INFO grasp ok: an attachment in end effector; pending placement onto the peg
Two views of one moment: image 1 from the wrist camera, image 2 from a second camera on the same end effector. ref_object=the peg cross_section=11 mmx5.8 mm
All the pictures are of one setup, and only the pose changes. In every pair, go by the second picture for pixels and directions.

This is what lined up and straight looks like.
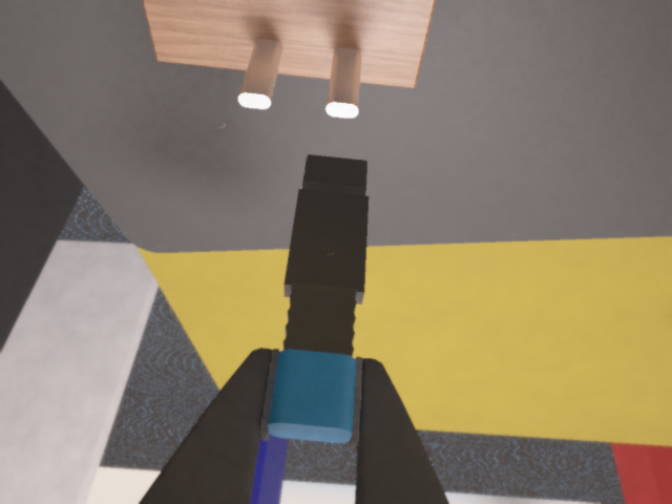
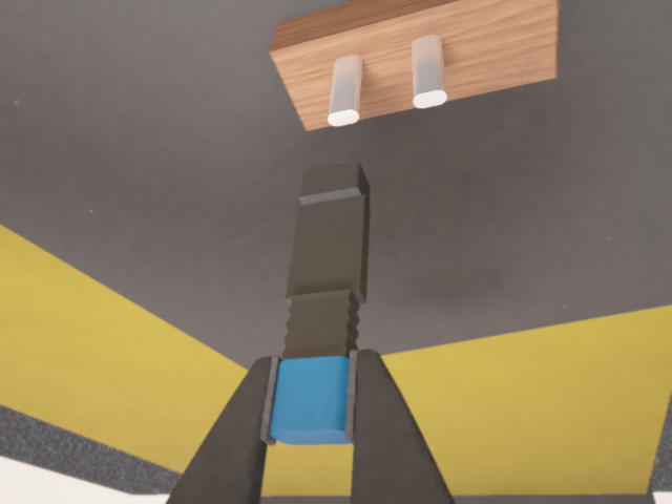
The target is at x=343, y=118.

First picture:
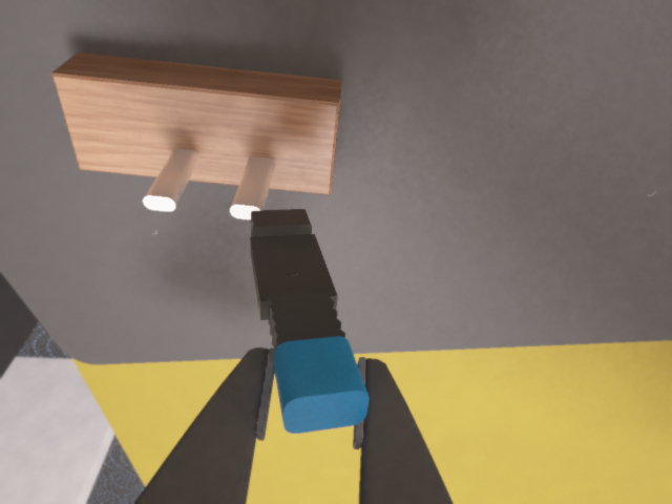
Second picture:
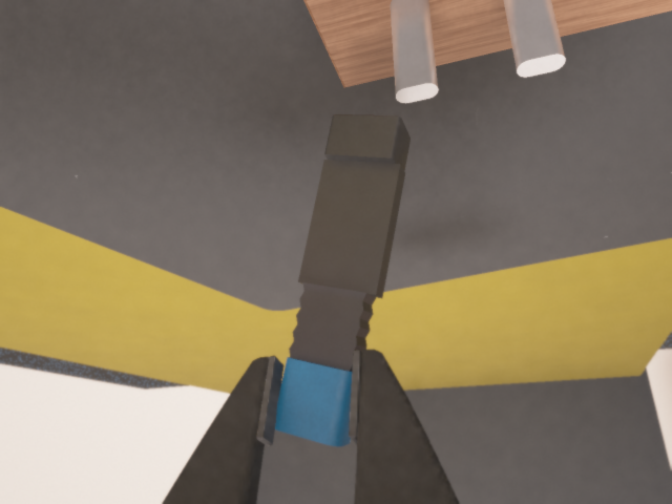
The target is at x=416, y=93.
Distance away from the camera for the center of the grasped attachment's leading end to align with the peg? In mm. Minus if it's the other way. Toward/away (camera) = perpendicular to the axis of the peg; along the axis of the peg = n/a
-2.8
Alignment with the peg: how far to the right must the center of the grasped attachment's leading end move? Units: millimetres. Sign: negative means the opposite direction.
11.9
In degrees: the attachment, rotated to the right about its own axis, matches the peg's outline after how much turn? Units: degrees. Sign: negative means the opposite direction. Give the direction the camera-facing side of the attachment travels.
0
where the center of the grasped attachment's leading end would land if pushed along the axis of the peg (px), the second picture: x=371, y=105
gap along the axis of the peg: 6.9 mm

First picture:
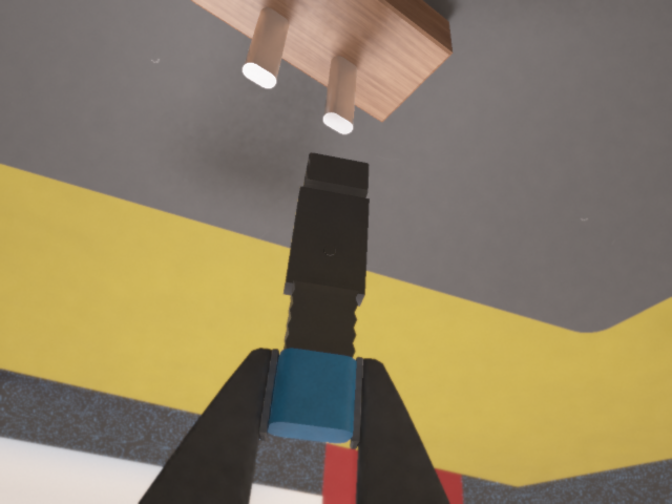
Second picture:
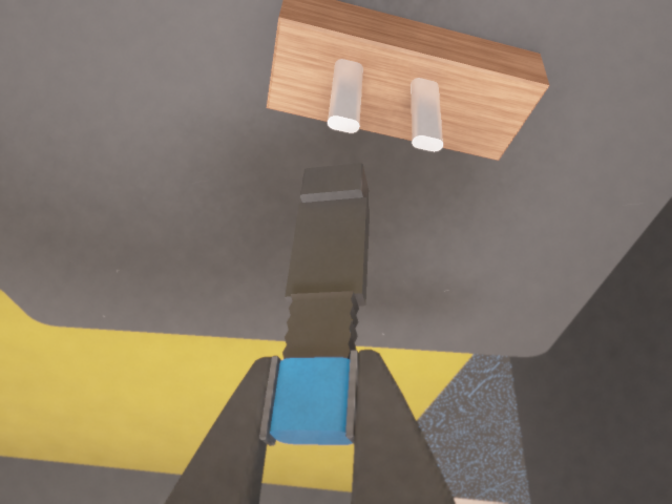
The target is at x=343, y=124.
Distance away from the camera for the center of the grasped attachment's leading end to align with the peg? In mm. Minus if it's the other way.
-1.7
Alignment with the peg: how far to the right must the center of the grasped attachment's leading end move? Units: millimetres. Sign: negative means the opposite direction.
0.3
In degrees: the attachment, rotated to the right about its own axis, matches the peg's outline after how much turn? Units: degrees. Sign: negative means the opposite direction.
24
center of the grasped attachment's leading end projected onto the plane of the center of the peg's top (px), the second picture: x=342, y=128
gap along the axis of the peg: 24.4 mm

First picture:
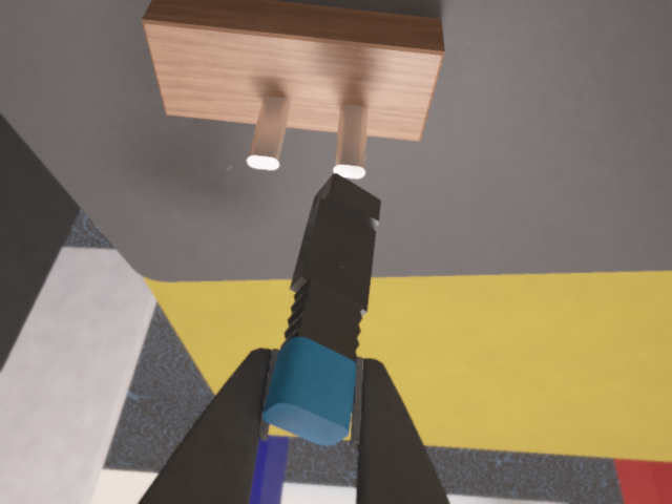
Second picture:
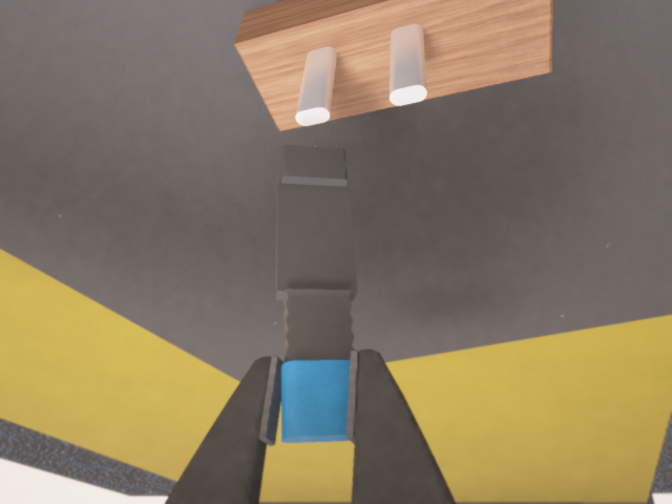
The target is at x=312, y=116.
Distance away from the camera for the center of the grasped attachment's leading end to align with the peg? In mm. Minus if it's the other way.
-3.1
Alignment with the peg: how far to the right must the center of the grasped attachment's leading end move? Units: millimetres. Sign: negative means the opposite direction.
-1.6
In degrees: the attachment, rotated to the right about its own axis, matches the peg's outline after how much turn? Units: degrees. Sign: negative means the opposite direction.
-28
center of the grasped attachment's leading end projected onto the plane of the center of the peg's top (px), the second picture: x=316, y=125
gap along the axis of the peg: 15.8 mm

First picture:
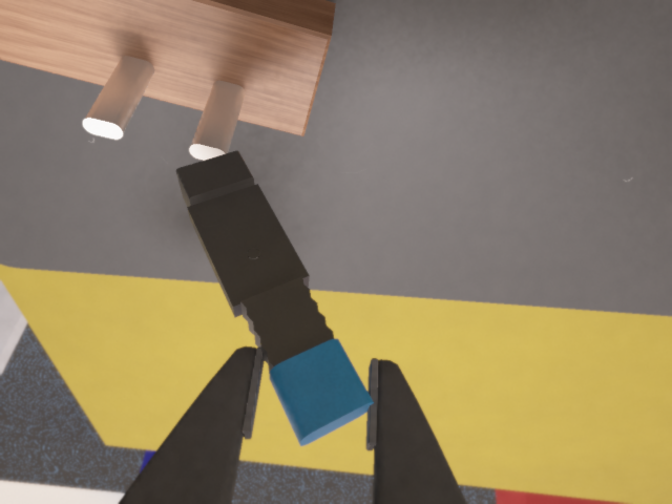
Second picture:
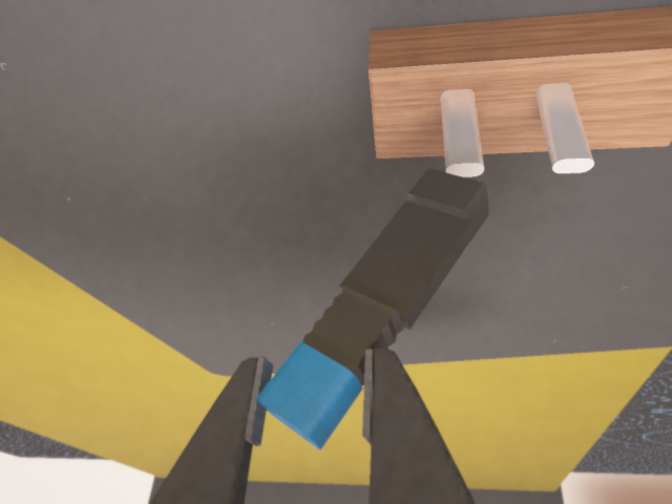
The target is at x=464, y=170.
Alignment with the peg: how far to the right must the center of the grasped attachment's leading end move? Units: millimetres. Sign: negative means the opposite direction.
2.3
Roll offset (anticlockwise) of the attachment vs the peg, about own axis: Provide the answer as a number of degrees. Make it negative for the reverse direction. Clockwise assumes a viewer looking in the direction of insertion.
11
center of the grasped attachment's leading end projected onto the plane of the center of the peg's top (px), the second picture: x=456, y=170
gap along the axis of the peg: 8.0 mm

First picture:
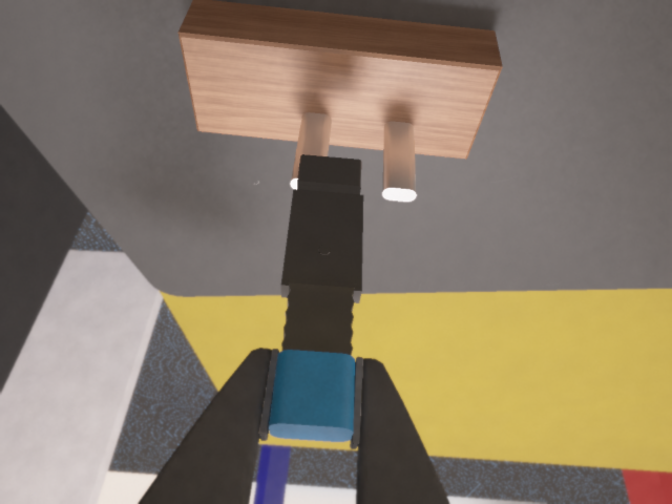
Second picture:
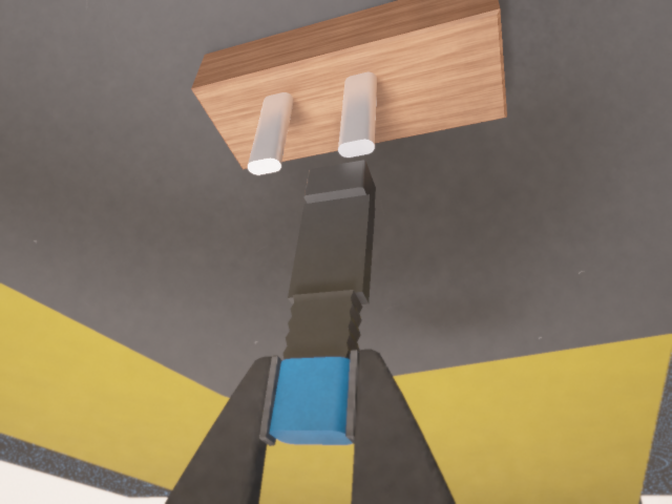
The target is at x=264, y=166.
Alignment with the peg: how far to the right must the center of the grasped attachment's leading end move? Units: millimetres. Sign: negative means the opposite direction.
-24.7
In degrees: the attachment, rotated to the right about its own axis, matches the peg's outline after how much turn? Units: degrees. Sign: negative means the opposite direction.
0
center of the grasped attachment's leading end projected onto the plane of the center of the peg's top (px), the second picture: x=343, y=174
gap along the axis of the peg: 2.1 mm
